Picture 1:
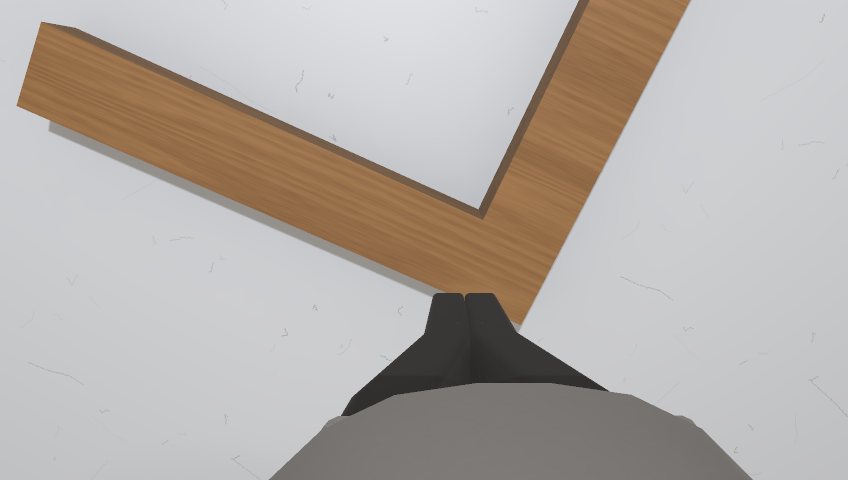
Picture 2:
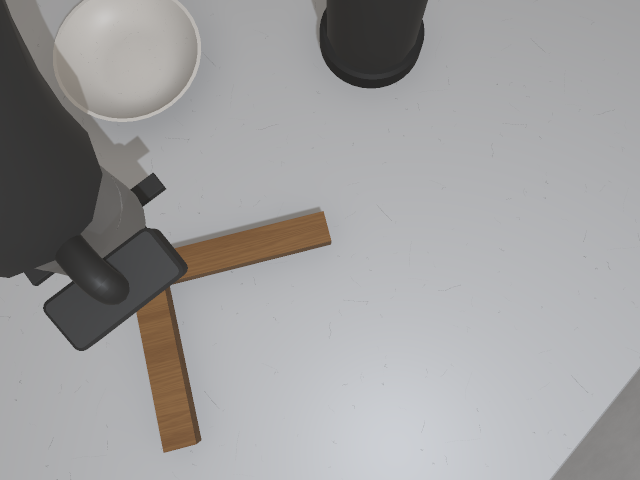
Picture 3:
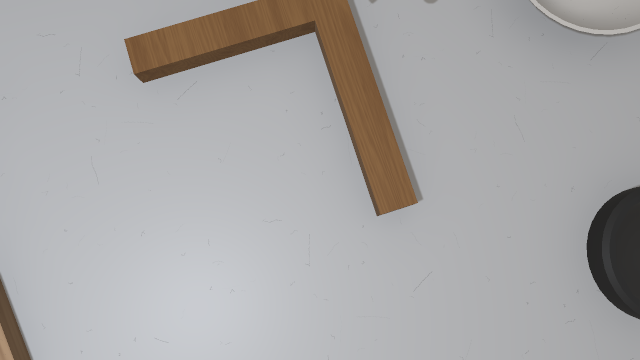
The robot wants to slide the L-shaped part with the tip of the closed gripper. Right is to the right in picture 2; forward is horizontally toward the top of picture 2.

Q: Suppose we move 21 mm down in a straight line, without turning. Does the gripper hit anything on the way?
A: No
